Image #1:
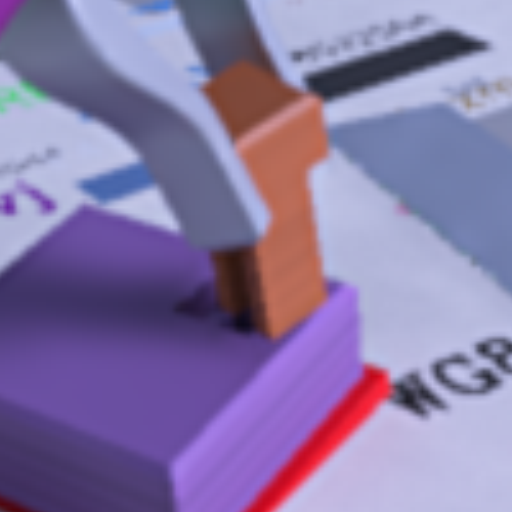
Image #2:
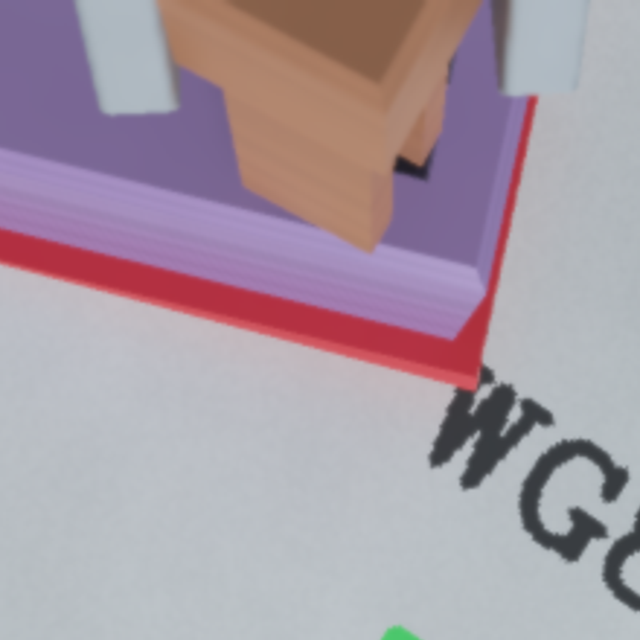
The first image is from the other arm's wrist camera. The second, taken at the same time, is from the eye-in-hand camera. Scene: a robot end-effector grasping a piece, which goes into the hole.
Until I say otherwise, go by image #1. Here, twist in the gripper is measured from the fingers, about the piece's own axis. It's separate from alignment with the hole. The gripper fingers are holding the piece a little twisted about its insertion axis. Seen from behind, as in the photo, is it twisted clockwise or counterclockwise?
Clockwise

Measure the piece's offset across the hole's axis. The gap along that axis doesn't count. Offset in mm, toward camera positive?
4.3 mm

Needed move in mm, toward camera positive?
-4.3 mm

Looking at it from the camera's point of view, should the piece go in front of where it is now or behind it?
behind

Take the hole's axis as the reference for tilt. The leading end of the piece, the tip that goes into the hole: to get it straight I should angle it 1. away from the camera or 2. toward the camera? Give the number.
2

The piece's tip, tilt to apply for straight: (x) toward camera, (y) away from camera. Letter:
x

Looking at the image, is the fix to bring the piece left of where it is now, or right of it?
The fix is to bring it left.

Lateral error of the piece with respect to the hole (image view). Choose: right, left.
Right

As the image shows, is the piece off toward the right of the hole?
Yes

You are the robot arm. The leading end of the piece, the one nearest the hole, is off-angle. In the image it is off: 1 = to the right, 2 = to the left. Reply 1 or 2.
1

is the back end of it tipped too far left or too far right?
left

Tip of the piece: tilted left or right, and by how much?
Right by 4°

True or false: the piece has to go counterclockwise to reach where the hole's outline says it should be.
True.
